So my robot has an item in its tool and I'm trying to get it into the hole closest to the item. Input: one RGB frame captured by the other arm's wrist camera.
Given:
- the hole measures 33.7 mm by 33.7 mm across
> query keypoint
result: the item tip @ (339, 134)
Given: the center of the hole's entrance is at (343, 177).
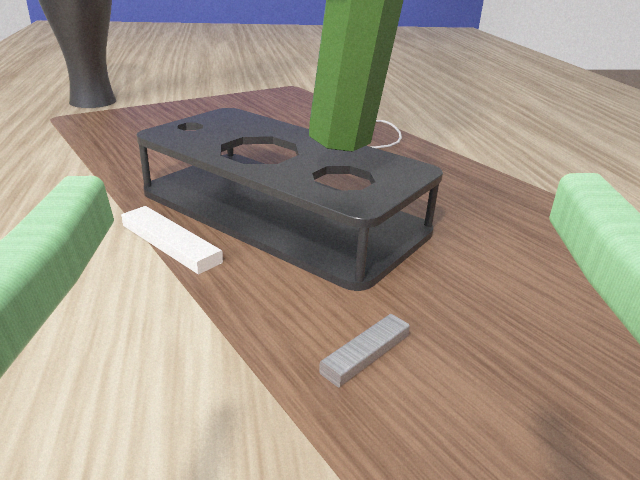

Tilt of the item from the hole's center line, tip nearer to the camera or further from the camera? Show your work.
If it were straight, the item would be seen about 71° from end-on
It's seen about 59° from end-on
Its rear end leans 71 - 59 = 12° nearer to the camera, so its tip points further from the camera
So: Further
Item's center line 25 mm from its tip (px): (347, 92)
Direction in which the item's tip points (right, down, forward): [-0.13, 0.74, 0.66]
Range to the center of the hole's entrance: 30.0 cm
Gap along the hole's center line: 23.9 mm
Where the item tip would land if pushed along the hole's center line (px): (336, 175)
